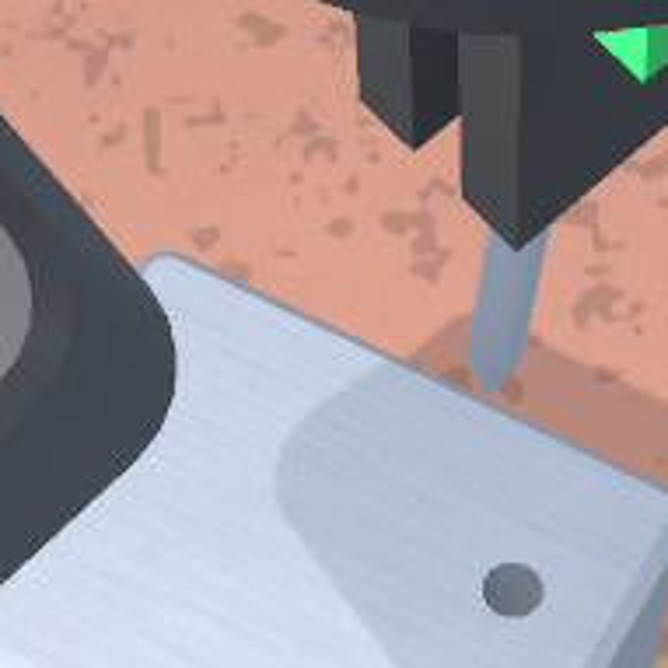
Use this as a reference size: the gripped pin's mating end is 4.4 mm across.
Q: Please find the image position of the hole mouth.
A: [512, 590]
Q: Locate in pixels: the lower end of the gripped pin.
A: [486, 391]
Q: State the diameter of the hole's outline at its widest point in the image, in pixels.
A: 62
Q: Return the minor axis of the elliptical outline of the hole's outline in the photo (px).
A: 55
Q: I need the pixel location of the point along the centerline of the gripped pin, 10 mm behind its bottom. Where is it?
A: [500, 324]
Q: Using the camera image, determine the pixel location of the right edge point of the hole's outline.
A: [543, 594]
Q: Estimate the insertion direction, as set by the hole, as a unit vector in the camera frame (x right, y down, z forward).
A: [-0.01, 0.35, 0.94]
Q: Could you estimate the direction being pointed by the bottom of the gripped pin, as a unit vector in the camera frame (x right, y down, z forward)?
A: [-0.04, 0.33, 0.94]
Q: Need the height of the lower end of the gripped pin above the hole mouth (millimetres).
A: 25.2
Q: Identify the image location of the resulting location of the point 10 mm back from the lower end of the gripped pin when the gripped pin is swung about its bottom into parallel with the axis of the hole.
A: [495, 322]
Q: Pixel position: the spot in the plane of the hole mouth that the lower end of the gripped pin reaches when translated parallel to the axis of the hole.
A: [468, 546]
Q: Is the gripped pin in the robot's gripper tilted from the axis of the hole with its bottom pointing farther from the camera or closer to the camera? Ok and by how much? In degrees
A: 1° farther
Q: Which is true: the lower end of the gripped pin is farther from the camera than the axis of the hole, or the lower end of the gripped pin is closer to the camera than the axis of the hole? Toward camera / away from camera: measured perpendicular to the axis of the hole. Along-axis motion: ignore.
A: farther
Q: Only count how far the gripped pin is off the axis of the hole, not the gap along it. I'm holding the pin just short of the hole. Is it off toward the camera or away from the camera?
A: It's off away from the camera.
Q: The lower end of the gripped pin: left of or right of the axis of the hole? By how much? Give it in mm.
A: 4.1 mm left
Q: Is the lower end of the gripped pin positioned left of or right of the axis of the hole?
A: left
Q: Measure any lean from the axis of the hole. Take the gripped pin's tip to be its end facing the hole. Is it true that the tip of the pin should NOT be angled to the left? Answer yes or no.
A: yes
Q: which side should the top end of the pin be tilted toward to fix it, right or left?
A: left
